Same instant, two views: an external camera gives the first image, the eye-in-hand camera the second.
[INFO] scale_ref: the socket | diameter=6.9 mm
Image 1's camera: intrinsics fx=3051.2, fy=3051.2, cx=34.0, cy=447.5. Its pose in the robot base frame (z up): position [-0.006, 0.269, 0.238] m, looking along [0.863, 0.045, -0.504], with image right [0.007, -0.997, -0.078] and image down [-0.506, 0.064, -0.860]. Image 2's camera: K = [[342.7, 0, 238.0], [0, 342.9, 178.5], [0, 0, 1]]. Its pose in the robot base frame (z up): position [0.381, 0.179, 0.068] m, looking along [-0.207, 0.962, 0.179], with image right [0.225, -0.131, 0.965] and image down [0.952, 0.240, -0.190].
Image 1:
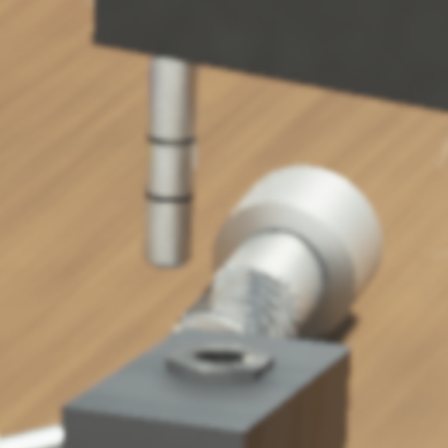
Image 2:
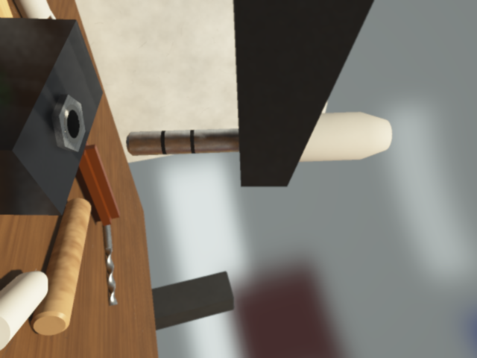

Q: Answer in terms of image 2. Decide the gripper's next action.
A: Tilt the gripped audio plug's rear end 3° toward the bottom of the picture, pivoting on its leading end. Move the gripped audio plug 4.7 mm toward the top of the picture and 5.8 mm toward the viewer. Then slide it straight in.
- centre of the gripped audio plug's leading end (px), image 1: x=167, y=264
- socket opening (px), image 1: x=219, y=356
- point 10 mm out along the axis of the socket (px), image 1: x=222, y=282
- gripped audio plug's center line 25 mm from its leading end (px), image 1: x=173, y=75
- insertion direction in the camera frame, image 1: [-0.02, 0.96, 0.29]
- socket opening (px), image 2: x=73, y=124
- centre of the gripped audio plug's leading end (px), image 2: x=128, y=143
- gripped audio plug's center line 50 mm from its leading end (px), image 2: x=315, y=137
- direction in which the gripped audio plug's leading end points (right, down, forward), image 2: [-1.00, 0.04, -0.05]
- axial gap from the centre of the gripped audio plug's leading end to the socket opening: 11.6 mm
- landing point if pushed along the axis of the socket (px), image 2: x=83, y=143
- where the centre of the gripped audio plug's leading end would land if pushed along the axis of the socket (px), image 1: x=164, y=350
